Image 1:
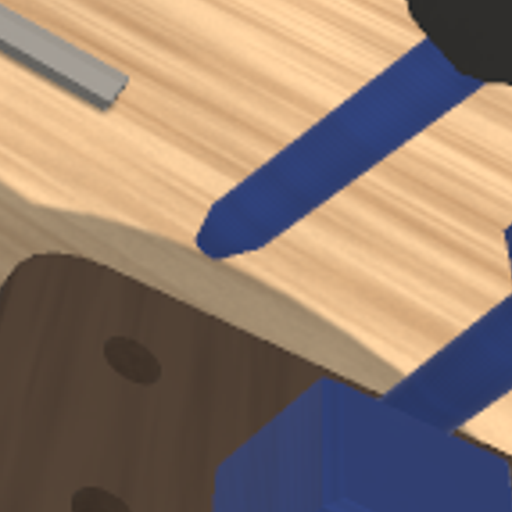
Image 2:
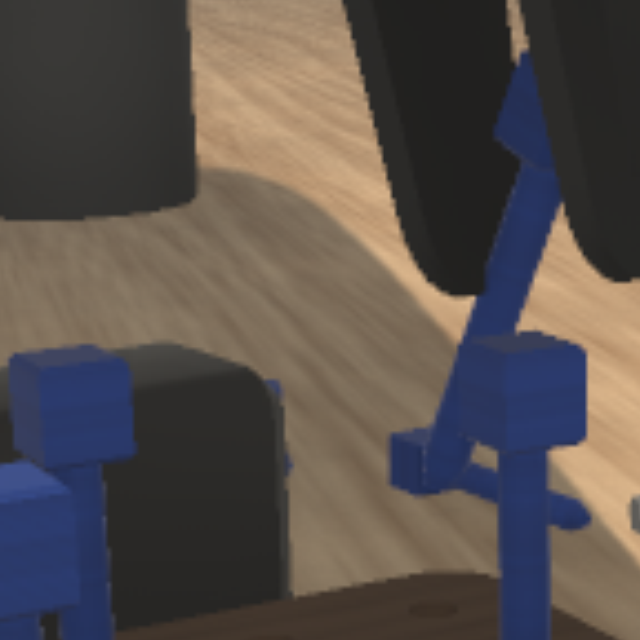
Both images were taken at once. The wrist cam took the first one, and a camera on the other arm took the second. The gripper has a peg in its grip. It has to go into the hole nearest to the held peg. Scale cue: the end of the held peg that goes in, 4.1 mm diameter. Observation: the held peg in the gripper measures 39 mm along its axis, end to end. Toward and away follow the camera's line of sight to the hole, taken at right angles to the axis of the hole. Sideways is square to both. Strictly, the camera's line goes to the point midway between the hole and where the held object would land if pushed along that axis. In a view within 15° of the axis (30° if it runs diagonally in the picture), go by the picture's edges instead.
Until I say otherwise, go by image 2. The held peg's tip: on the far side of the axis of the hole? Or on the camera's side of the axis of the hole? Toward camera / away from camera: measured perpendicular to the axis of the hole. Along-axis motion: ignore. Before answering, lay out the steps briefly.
Image 2: lower end at [435, 487], hole at [433, 609]
Image 1: lower end at [205, 249], hole at [132, 360]
Let g be the gap along the axis, d the offset away from image 2's camera, and s the offset to the right in image 2
s ≈ 0.5 mm
In image 2 it looks 10.5 mm out along the axis: 0.94 g + 0.33 d = 10.5
In image 1 it looks -1.4 mm across the axis (right is positive): -0.99 d + 0.16 s = -1.4
Solving: g = 10.6 mm, d = 1.5 mm
Answer: Far side
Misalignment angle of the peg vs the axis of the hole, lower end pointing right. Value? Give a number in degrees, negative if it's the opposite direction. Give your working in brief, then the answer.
Lower end at [435, 487]
30 mm back along its center line: [547, 166]
If it were straight, that would be at [426, 140]
The difference has a component of 118.6 px right
At about 12.21 px/mm, that's 118.6 / 12.21 = 9.7 mm
Its top leans asin(9.7 / 30) = 19° that way, so its lower end points left
Answer: -19
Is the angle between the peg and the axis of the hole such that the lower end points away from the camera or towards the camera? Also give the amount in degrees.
7° away
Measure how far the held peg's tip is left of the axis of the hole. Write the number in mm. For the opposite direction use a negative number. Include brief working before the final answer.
Lower end at [435, 487], hole at [433, 609]
Gap along the axis ≈ 10.7 mm
Pushed straight in, it lands at [438, 604]
Its miss has a component of 5.7 px right
Scale that way ≈ 11.49 px/mm
Offset = 5.7 / 11.49 = 0.5 mm
Answer: -0.5
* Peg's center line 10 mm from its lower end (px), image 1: [339, 148]
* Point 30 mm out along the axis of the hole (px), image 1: [436, 35]
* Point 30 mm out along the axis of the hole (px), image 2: [424, 270]
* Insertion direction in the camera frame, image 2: [0.02, 0.97, 0.26]
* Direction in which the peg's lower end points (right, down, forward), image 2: [-0.31, 0.88, 0.35]
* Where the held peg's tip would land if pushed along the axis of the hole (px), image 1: [120, 343]
